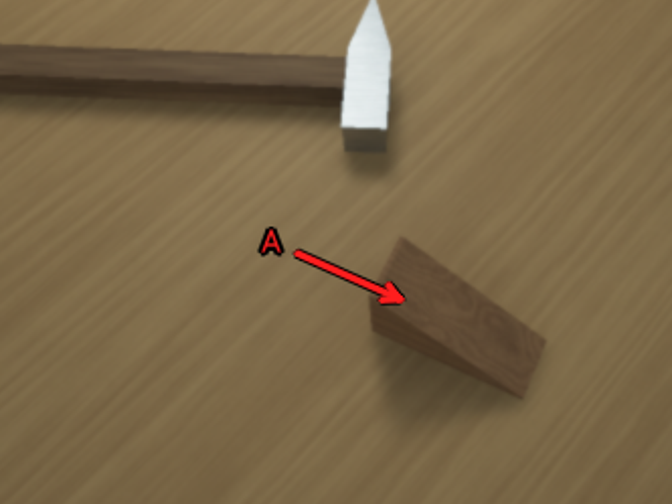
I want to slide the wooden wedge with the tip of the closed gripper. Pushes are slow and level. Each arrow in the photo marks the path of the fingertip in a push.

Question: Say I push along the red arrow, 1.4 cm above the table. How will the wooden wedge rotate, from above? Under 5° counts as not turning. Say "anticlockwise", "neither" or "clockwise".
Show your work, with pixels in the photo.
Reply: The push goes from (297, 253) to (400, 299).
In the photo, it goes mostly right.
The center of mass is at (439, 316).
The push's line passes through the center of mass.
Pushing right, through the center of mass, slides it with almost no turn.
Answer: neither
